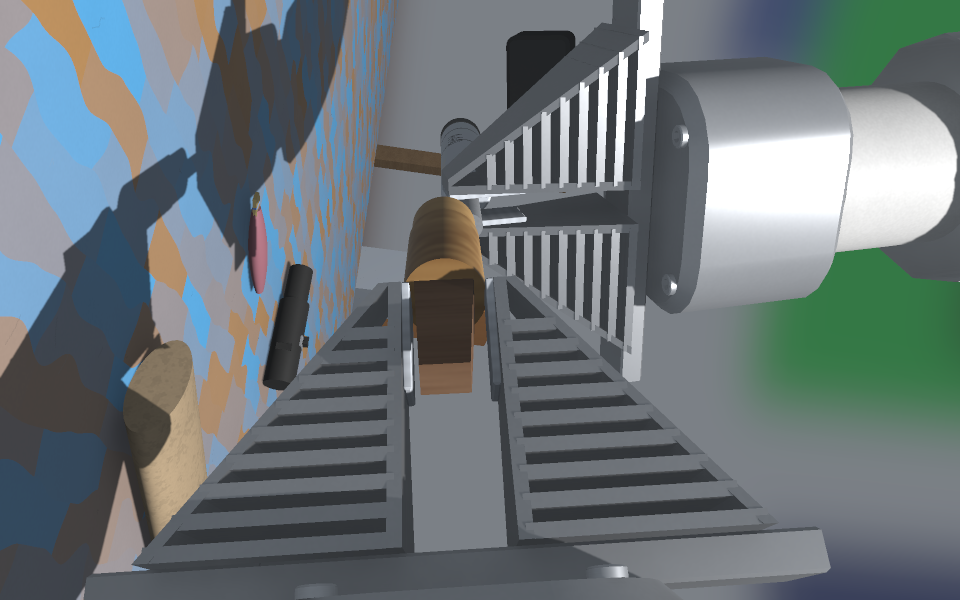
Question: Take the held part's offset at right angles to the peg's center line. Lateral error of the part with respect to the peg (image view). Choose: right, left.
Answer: Left
